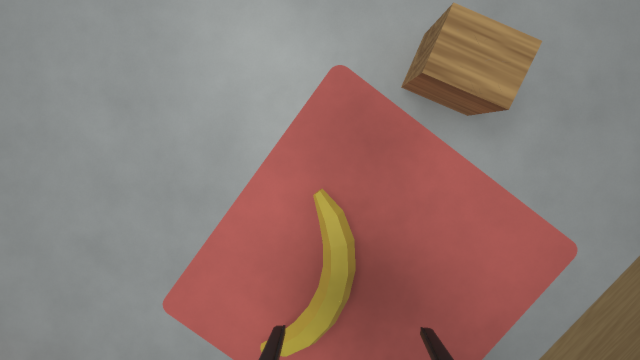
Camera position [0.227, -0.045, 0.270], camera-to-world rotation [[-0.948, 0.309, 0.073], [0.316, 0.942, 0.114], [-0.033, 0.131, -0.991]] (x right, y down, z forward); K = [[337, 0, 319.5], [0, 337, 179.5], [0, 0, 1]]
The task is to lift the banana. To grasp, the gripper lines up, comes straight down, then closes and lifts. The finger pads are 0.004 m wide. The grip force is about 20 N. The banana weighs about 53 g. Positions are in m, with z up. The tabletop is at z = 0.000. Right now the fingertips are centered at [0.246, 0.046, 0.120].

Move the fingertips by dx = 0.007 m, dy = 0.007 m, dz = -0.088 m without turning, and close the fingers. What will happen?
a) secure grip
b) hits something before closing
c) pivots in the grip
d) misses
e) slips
d

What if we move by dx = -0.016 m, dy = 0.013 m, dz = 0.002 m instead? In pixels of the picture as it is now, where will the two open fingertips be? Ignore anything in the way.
[325, 345] and [462, 348]

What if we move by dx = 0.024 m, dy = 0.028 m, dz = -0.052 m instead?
[275, 332] and [375, 333]

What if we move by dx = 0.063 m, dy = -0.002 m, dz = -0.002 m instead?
[165, 357] and [293, 359]

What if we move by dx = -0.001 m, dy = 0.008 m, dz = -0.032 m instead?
[298, 309] and [410, 311]

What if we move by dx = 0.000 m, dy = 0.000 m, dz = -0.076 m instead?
[300, 267] and [391, 268]

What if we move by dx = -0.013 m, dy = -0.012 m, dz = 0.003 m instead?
[302, 302] and [442, 304]

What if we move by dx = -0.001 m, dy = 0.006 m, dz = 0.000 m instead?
[291, 339] and [425, 341]
